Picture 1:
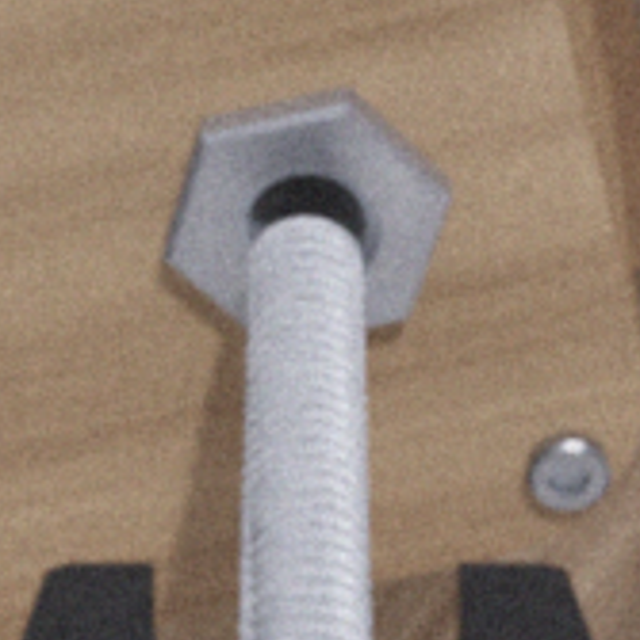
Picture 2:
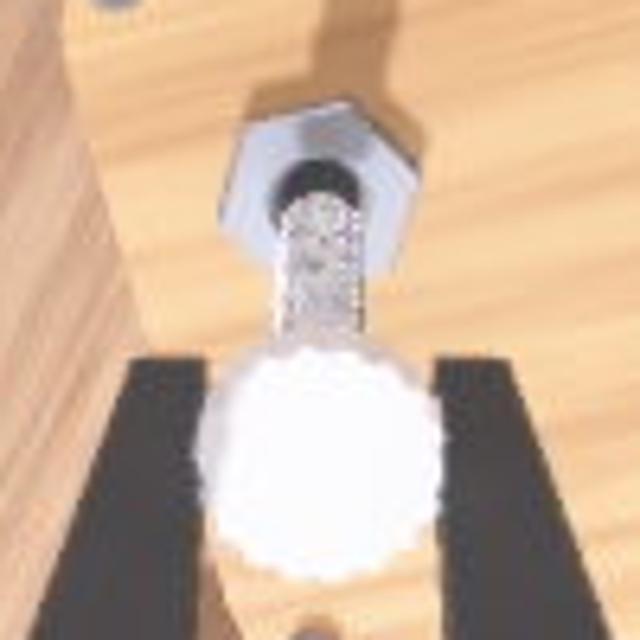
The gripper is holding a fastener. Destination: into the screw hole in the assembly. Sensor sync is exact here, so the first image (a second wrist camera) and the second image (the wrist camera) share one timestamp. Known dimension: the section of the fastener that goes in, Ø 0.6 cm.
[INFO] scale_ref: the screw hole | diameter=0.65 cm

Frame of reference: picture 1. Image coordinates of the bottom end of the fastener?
(305, 261)

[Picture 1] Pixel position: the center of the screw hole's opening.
(306, 232)

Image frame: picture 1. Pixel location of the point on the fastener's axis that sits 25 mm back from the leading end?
(305, 559)

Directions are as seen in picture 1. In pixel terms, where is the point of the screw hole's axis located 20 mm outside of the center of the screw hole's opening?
(302, 445)

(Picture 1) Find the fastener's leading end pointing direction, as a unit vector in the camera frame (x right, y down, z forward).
[0.00, -0.62, 0.79]

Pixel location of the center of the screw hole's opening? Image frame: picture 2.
(319, 201)

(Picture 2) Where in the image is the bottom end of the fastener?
(320, 230)

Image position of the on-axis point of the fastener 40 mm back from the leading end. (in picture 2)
(320, 438)

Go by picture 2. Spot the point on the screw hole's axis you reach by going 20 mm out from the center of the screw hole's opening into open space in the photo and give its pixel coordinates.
(323, 300)

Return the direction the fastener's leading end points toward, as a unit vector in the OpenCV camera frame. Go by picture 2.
[0.00, -0.34, 0.94]

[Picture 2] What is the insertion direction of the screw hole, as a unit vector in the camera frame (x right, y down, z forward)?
[-0.01, -0.37, 0.93]

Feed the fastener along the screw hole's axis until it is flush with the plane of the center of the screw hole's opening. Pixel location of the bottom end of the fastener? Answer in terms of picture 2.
(319, 211)

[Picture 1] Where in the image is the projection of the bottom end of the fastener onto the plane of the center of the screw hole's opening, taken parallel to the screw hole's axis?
(306, 220)

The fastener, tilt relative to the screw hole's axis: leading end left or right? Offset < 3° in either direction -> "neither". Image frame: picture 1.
neither

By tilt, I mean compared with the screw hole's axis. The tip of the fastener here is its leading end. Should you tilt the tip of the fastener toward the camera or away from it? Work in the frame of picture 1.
away

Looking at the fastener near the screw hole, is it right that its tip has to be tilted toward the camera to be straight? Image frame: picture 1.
No

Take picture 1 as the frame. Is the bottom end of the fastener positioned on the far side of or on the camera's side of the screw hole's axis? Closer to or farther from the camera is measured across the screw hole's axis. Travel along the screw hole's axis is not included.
camera's side

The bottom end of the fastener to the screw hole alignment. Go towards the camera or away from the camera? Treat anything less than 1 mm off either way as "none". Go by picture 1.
none
